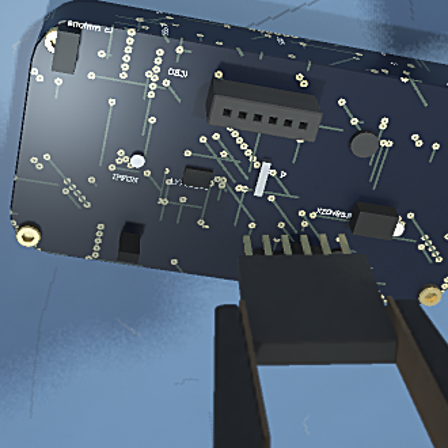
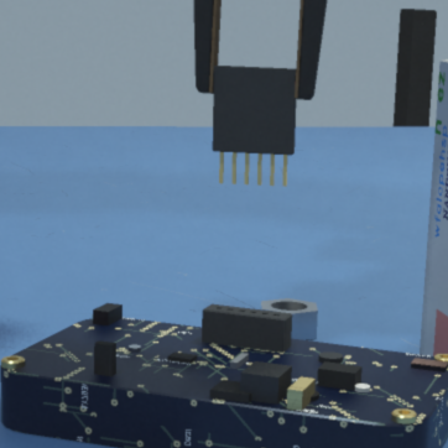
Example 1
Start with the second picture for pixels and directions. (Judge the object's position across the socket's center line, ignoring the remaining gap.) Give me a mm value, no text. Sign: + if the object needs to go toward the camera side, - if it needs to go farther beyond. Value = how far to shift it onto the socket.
-5.8

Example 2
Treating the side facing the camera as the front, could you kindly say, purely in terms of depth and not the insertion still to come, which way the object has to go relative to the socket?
Toward the back

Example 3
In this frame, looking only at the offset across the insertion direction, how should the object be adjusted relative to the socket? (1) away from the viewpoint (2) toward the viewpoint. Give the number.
1

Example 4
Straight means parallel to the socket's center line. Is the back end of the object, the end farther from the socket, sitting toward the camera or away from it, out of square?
Away from it
